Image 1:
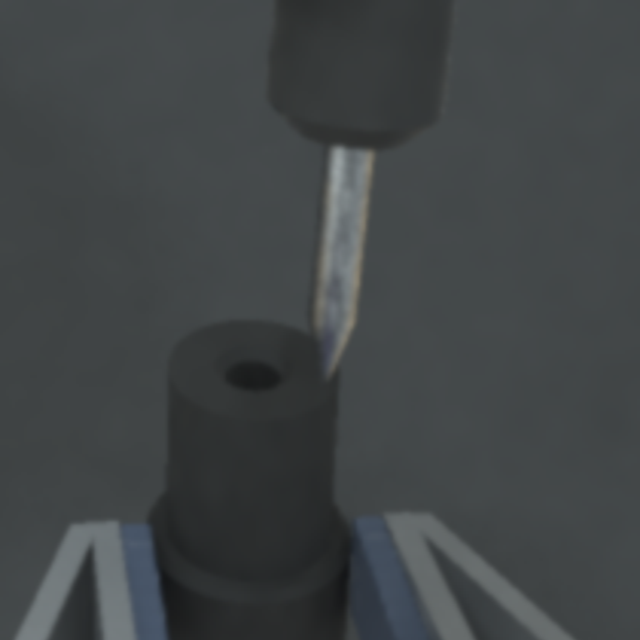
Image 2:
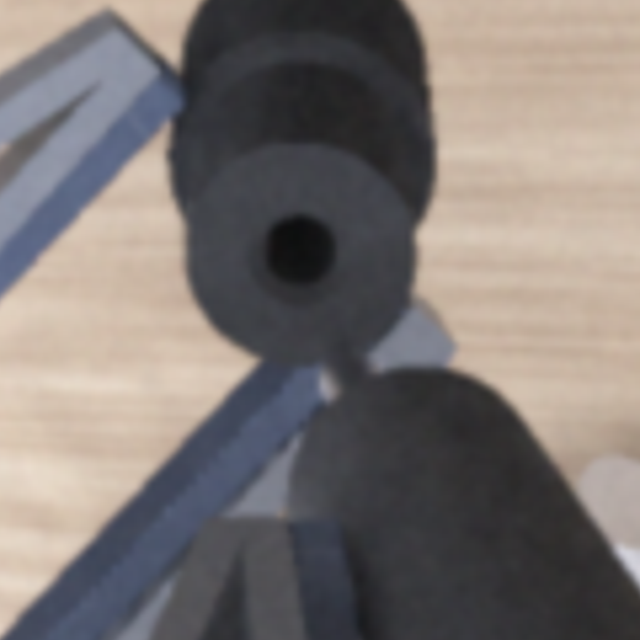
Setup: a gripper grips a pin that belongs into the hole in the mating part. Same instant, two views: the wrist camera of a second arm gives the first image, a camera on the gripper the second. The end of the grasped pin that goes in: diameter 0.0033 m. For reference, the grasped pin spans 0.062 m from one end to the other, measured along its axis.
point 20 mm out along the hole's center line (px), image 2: [297, 413]
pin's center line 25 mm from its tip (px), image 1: [360, 34]
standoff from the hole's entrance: 0 mm
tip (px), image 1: [323, 383]
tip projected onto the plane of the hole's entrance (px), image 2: [333, 345]
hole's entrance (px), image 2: [300, 255]
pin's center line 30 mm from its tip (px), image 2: [463, 576]
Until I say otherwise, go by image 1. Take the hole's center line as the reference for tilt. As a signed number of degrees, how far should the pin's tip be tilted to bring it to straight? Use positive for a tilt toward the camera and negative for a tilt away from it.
-10°
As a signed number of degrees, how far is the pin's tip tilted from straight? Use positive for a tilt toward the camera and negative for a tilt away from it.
+10°
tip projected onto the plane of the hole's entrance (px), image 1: [323, 385]
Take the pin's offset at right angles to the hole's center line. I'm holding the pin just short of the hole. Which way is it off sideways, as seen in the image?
Right.
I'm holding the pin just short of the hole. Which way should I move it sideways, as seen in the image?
Left.
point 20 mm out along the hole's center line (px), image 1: [261, 114]
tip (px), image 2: [333, 347]
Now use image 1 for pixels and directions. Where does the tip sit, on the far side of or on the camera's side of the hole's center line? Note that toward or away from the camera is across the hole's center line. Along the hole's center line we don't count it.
camera's side
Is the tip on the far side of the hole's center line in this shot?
no
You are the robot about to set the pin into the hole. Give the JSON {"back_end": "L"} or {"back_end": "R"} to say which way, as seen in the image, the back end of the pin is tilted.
{"back_end": "R"}
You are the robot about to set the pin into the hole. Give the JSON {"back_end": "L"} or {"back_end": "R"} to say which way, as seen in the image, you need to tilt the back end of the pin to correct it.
{"back_end": "L"}
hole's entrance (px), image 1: [253, 367]
